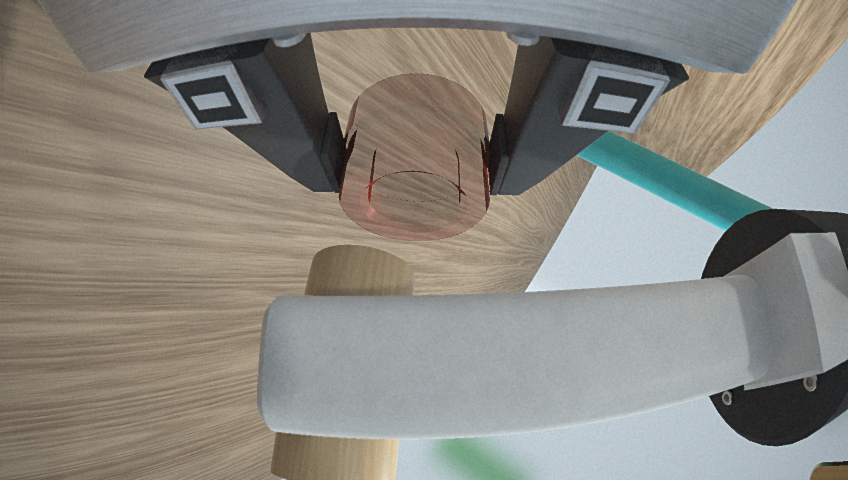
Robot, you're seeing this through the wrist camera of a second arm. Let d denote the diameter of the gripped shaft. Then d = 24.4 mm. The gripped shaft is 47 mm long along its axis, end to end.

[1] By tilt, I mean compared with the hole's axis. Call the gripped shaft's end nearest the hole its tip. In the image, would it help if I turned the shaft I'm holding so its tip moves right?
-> No
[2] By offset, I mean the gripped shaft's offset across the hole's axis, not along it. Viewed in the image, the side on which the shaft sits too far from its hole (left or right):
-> Left
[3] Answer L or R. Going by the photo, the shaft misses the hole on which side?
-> L
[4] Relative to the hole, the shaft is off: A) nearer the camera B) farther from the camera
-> A
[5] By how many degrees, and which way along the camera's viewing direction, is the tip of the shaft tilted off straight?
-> 4.1° away from the camera
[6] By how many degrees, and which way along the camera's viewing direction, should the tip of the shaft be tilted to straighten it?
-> 4.1° toward the camera
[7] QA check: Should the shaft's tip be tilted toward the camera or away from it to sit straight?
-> The tip should be tilted 4.1° toward the camera.
